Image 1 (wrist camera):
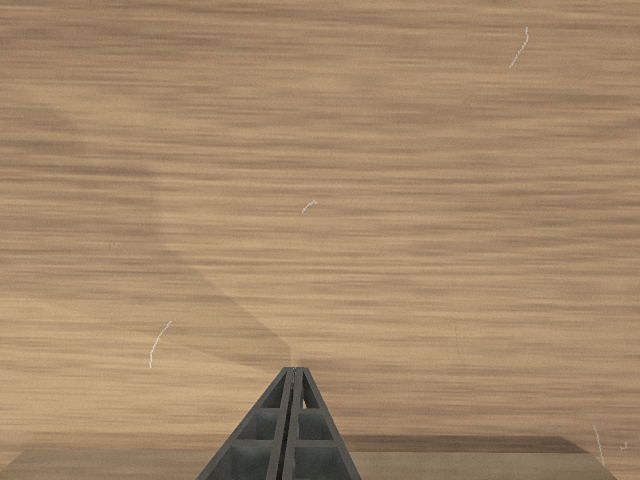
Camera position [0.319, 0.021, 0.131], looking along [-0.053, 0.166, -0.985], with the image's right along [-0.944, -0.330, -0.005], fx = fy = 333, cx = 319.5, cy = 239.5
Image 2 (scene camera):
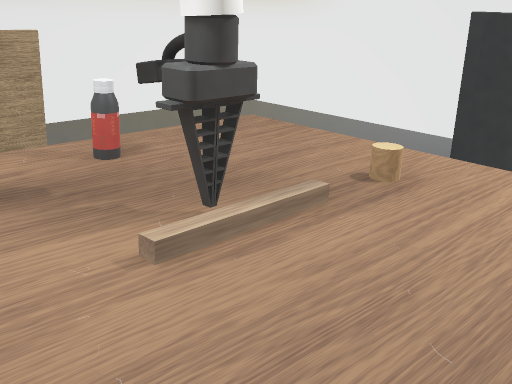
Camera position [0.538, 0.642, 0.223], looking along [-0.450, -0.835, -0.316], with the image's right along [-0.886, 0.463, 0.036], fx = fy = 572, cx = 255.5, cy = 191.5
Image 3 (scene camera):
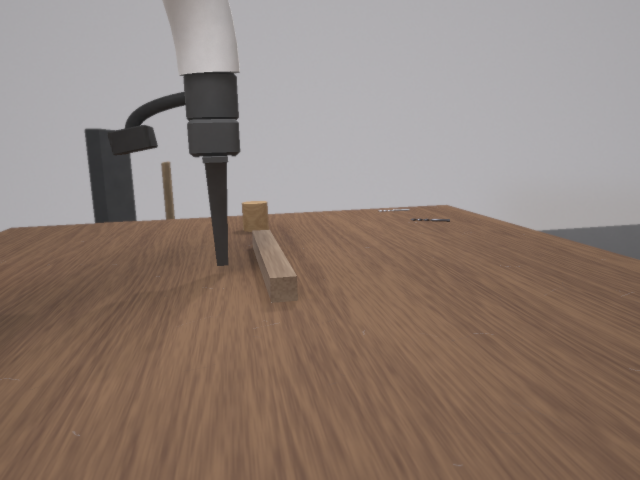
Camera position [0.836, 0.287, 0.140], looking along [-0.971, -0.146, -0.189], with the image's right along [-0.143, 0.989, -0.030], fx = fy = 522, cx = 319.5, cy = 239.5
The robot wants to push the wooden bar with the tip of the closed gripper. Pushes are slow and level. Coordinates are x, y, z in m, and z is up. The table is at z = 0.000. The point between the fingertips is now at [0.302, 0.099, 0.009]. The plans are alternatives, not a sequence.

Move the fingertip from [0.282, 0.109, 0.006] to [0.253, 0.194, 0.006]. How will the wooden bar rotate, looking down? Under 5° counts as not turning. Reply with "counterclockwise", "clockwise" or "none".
clockwise

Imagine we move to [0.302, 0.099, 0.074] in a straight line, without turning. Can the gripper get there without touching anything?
Yes.

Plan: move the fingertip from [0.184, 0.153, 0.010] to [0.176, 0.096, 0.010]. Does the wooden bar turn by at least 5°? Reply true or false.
true
